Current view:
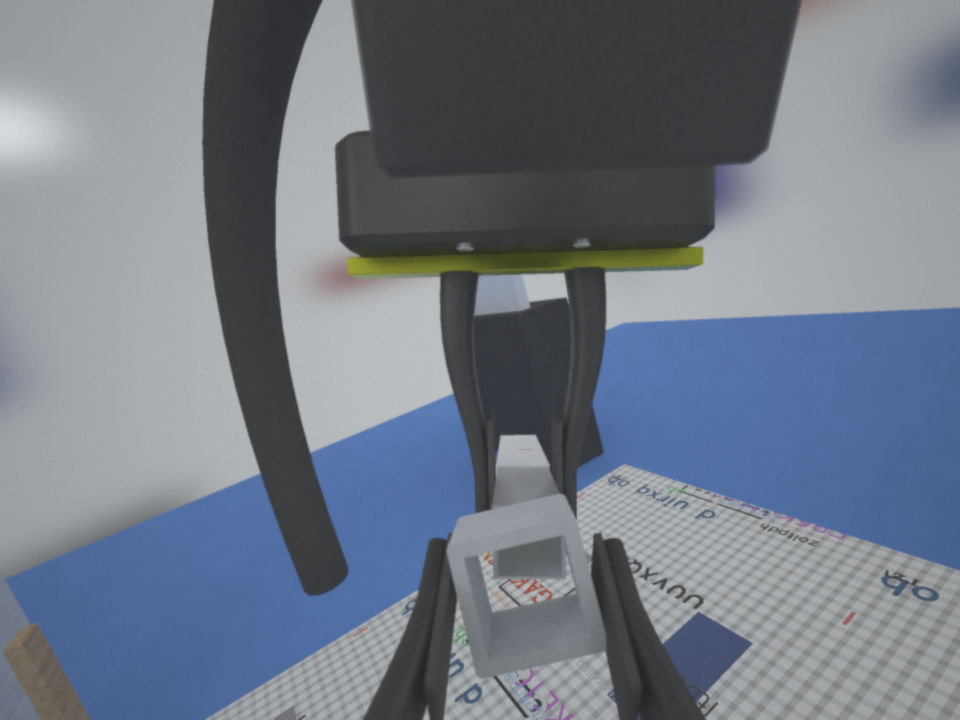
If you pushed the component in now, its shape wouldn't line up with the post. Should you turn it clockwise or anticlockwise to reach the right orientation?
Turn it clockwise.

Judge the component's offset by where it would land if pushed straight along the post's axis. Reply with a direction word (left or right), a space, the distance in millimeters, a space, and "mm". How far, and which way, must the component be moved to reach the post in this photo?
right 1.9 mm

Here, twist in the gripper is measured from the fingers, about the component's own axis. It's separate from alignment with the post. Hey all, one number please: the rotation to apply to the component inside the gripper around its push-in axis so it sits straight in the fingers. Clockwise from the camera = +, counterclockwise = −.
13°

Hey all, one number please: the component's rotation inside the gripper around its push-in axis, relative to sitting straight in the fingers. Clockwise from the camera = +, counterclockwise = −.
-13°

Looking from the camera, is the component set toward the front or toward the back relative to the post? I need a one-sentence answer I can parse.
It is set toward the back.
